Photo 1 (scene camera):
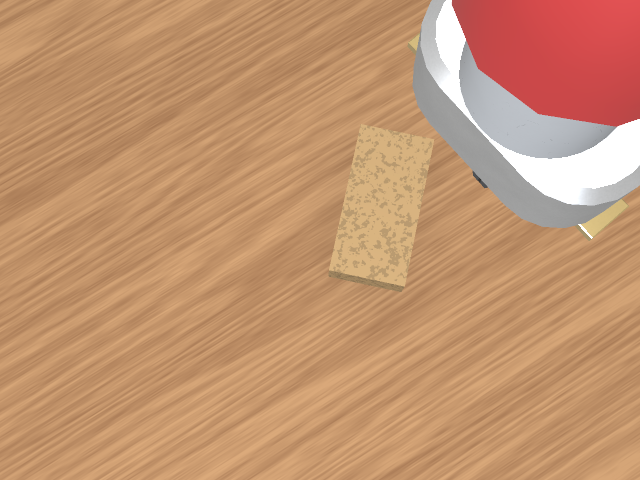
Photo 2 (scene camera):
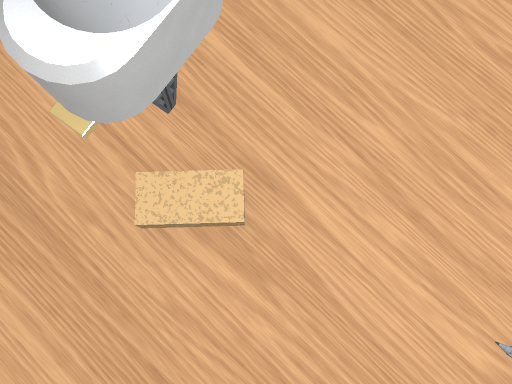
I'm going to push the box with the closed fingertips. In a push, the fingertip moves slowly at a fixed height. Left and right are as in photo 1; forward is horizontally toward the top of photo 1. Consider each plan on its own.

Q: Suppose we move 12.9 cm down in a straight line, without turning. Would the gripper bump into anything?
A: Yes

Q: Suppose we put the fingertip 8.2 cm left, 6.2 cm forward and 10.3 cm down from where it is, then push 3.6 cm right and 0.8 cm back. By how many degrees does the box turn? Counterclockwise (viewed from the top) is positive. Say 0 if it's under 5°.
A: -15

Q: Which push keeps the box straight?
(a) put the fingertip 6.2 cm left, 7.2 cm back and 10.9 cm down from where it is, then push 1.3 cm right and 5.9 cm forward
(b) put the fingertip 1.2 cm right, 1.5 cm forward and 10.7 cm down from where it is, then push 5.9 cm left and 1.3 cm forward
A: (a)

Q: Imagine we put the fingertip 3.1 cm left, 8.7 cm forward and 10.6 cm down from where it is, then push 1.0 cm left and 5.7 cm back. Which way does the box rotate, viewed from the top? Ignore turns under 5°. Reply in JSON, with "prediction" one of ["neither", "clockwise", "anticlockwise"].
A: {"prediction": "neither"}

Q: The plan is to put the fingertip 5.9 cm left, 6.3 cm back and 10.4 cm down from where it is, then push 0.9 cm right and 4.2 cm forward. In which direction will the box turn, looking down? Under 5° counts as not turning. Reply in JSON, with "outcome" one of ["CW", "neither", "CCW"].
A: {"outcome": "neither"}

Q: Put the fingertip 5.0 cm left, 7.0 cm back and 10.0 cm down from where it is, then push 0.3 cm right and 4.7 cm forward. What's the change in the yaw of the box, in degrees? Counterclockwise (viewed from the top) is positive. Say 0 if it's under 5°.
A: 0
